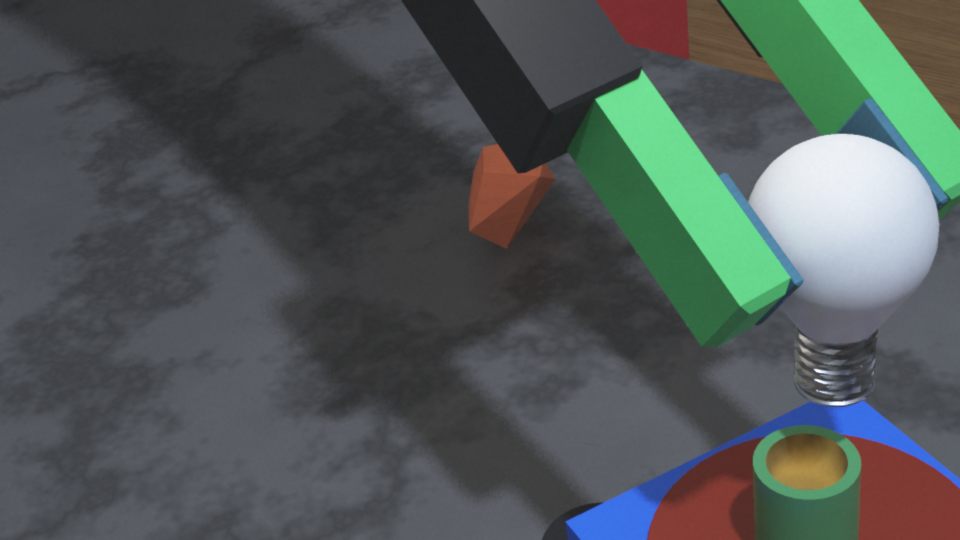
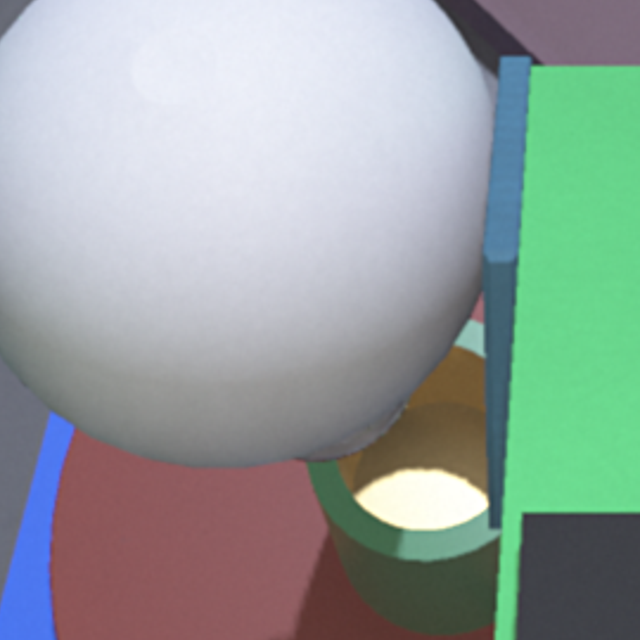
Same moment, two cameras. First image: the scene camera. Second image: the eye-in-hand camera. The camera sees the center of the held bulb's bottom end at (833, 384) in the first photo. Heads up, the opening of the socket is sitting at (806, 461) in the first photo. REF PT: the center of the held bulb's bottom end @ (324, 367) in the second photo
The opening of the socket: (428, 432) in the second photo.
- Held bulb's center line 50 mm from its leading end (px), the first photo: (841, 180)
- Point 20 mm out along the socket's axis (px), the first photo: (807, 391)
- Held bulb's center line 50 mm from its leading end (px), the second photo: (199, 115)
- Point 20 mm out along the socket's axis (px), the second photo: (412, 356)
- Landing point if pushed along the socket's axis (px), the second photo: (344, 433)
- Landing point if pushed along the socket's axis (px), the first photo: (832, 444)

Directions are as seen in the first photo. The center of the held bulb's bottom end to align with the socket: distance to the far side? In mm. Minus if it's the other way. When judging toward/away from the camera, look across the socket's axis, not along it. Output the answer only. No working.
-5.5

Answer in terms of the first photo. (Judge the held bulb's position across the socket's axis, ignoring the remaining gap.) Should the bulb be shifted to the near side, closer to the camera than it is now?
Yes

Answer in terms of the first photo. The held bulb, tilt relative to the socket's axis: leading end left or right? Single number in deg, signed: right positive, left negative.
-1

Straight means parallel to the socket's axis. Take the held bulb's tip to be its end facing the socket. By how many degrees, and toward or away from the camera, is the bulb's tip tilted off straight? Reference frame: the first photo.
3 degrees, toward the camera.

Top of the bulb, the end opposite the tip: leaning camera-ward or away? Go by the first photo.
Away

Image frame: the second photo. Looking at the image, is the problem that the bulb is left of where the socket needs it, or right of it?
It's left of it.

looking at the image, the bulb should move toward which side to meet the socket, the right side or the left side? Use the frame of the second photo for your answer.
the right side
